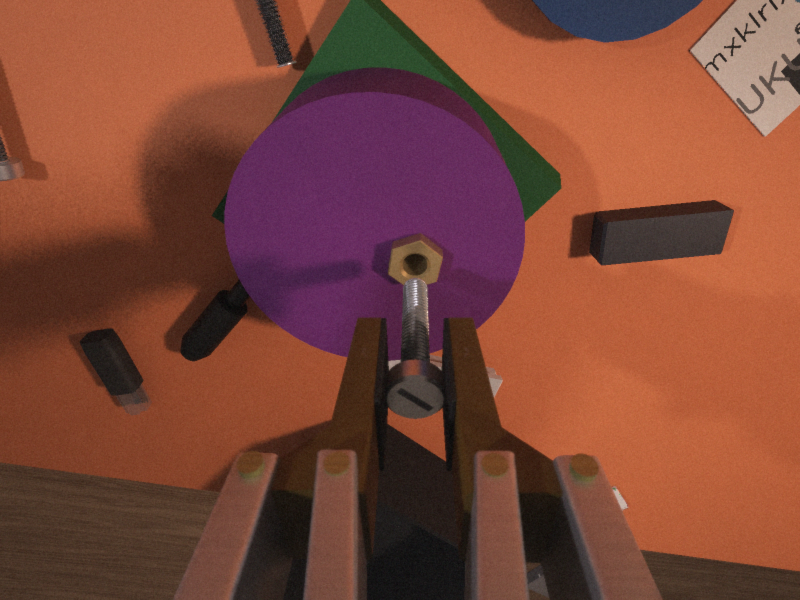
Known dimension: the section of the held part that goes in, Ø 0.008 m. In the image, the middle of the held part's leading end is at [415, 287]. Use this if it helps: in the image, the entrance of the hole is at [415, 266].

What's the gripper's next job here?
It's lined up and straight, so guide it straight in.
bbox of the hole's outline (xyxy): [402, 255, 427, 277]
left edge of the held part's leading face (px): [403, 287]
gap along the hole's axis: 13.5 mm
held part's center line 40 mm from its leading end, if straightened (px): [415, 373]
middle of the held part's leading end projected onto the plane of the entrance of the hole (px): [415, 266]
